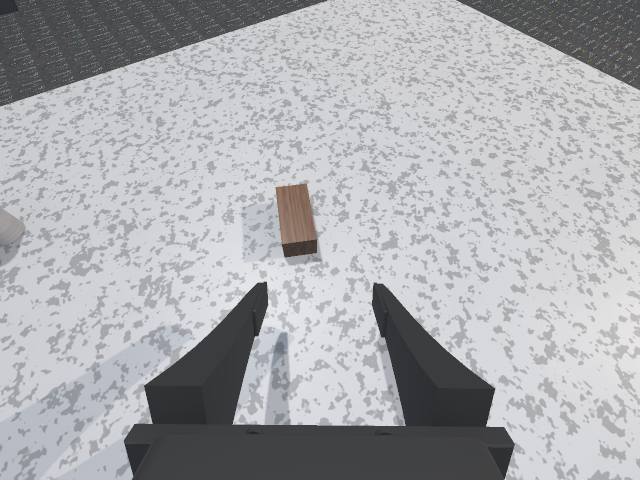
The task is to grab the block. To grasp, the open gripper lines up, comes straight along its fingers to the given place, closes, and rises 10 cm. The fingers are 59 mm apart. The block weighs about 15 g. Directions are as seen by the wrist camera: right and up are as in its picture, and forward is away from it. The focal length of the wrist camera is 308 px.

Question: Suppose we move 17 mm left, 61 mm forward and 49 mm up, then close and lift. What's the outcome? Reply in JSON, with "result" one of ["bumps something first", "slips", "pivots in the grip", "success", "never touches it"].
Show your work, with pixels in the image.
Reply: Open fingertips: [259, 214] and [336, 215]
Their height above the table: 12 mm
Way in: clear.
The fingers overlap it by 21 mm from their tips.
Width at the pads: 28 mm
Once gripped, the pads press on it head-on.
Weight: about 15 g
Center of mass: [295, 219]
The pads can hold that.
Answer: {"result": "success"}

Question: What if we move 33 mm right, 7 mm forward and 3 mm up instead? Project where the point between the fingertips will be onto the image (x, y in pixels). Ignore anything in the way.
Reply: [375, 286]

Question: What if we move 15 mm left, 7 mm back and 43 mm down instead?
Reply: [293, 376]

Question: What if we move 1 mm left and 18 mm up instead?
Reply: [318, 262]

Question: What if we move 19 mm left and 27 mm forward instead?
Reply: [290, 286]

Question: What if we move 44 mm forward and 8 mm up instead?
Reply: [320, 271]

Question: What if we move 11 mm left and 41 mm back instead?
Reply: [295, 309]
